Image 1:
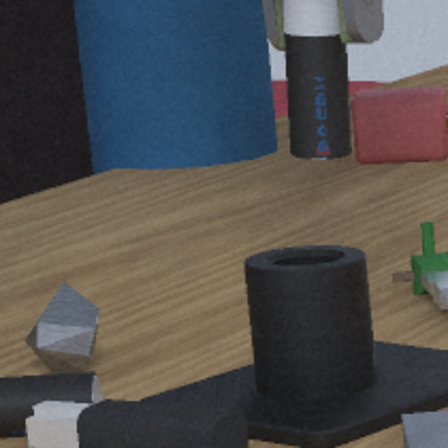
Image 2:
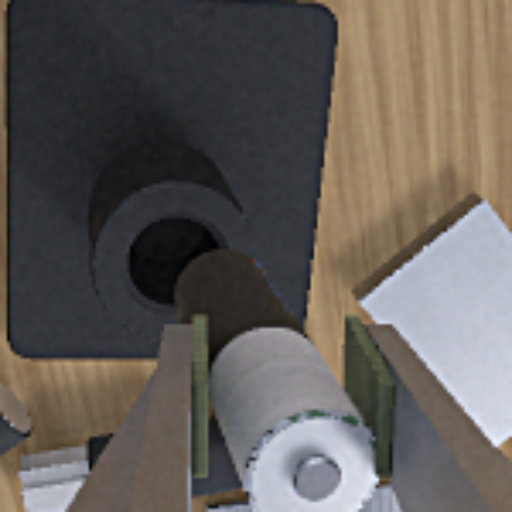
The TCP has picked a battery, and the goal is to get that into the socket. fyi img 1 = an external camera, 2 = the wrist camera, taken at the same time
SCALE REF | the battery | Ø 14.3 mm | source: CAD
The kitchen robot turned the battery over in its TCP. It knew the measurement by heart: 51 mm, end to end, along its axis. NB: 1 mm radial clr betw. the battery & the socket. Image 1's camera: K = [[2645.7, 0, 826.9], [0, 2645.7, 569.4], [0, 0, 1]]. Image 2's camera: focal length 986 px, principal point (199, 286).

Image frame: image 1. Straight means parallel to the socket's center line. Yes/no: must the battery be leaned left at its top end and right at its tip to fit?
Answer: yes
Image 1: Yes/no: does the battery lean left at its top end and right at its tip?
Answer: no
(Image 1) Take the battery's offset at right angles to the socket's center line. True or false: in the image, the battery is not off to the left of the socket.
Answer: True
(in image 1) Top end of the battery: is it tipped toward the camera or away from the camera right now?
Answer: toward
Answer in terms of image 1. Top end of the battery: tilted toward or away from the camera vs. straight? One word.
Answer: toward
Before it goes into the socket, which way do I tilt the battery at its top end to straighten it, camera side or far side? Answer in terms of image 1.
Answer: Far side
